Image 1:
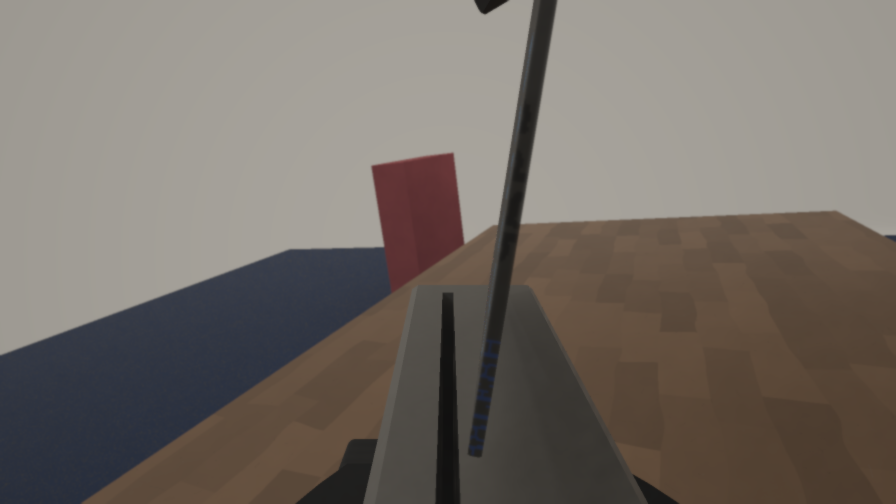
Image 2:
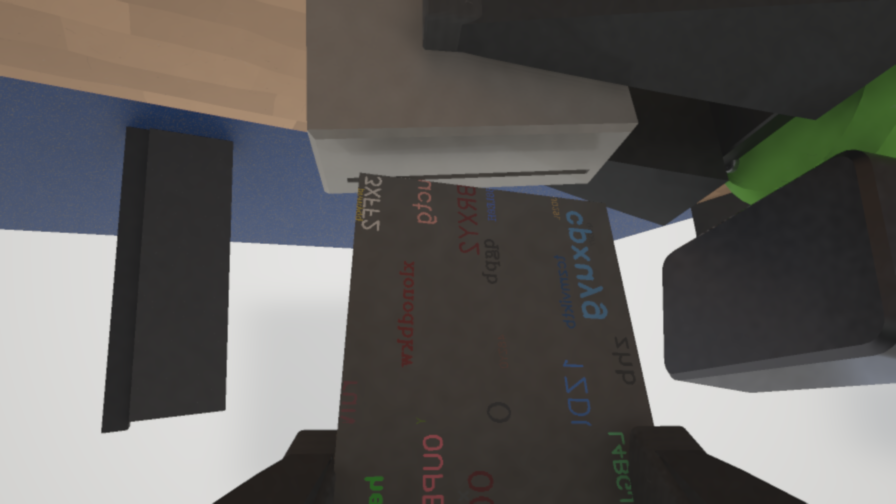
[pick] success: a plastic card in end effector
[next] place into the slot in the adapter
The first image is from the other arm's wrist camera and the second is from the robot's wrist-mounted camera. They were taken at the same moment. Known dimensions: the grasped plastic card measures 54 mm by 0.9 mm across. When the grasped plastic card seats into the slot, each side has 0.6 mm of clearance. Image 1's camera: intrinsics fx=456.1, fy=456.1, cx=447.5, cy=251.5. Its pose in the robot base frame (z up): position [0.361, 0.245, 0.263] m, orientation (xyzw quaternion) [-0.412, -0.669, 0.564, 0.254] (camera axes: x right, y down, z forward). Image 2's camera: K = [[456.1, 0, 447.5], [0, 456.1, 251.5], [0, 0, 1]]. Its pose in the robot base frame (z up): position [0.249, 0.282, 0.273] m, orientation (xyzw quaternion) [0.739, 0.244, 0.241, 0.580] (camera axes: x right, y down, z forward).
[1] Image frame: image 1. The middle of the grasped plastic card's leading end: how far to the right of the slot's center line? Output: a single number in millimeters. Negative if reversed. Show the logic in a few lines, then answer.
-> Leading end at (486,329), slot at (447,365)
Gap along the axis ≈ 6.0 mm
Pushed straight in, it lands at (485,373)
Its miss has a component of 37.9 px to the right
Scale that way ≈ 7.9 px/mm
Offset = 37.9 / 7.9 = 4.8 mm
Answer: 4.8

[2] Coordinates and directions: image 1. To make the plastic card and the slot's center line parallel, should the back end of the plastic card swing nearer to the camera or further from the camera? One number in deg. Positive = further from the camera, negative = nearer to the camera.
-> -6

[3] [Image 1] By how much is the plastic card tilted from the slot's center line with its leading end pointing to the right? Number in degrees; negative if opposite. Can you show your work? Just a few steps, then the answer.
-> Leading end at (486,329)
30 mm back along its center line: (527,72)
If it were straight, that would be at (493,63)
The difference has a component of 37.7 px to the right
At about 9.31 px/mm, that's 37.7 / 9.31 = 4.0 mm
Its back end leans asin(4.0 / 30) = 8° that way, so its leading end points to the left
Answer: -8

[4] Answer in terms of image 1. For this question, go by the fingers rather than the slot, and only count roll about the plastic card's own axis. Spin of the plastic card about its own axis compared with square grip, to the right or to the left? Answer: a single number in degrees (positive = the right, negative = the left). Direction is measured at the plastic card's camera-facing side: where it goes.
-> -15

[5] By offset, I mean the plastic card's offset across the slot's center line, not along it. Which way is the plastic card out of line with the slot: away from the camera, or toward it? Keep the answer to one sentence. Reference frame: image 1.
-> It is out of line toward the camera.

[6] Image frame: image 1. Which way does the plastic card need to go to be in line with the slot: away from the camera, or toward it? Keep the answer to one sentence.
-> It needs to go away from the camera.

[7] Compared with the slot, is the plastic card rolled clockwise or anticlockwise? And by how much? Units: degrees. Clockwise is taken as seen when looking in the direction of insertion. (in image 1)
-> Clockwise, 7 degrees
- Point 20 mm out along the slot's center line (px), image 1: (447,211)
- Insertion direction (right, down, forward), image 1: [0.00, 0.97, 0.25]
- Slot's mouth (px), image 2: (472,175)
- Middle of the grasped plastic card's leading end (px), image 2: (489,189)
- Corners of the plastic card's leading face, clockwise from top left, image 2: (366,172), (599,201), (597,204), (366,175)
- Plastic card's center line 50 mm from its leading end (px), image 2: (509,445)
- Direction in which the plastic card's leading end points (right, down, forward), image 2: [-0.02, -0.88, 0.47]
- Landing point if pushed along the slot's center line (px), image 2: (485,164)
